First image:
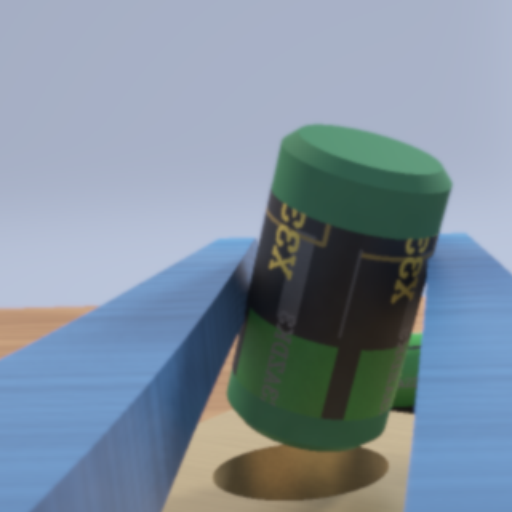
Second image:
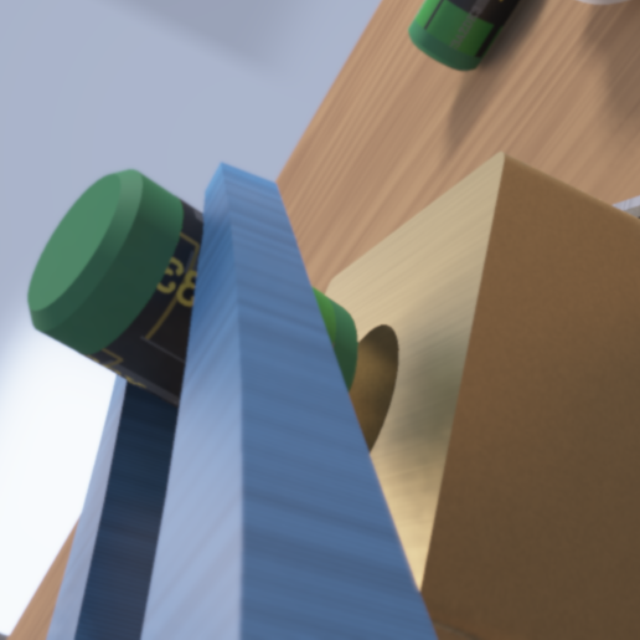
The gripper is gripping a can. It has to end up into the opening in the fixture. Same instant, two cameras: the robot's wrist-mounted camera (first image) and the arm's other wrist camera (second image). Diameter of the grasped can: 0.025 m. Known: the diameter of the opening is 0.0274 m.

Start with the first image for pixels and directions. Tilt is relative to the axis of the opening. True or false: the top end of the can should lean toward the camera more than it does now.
False
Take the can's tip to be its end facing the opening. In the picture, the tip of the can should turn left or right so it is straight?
right
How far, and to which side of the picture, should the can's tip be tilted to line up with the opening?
15° to the right
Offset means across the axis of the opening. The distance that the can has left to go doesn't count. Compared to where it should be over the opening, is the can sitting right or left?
right
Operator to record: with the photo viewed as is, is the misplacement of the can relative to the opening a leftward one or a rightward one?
Rightward
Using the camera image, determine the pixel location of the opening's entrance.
(301, 469)
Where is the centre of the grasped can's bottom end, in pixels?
(304, 417)
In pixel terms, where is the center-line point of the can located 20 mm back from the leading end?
(333, 299)
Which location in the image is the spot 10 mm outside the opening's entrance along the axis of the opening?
(298, 408)
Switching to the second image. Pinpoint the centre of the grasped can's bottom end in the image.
(308, 382)
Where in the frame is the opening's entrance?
(354, 407)
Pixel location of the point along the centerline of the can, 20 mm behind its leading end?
(208, 321)
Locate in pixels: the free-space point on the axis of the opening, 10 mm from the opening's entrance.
(296, 382)
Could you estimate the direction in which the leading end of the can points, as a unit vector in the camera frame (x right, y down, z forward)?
[0.75, 0.53, 0.39]
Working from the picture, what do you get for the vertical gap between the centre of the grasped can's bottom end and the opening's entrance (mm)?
8
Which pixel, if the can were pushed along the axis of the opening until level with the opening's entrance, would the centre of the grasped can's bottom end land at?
(357, 403)
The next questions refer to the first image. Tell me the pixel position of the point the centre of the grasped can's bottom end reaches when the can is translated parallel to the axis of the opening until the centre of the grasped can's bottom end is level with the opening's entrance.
(307, 469)
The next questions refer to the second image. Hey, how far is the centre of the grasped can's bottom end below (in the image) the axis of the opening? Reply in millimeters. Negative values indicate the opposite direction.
-1
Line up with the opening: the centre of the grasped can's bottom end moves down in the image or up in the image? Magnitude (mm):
1 mm down
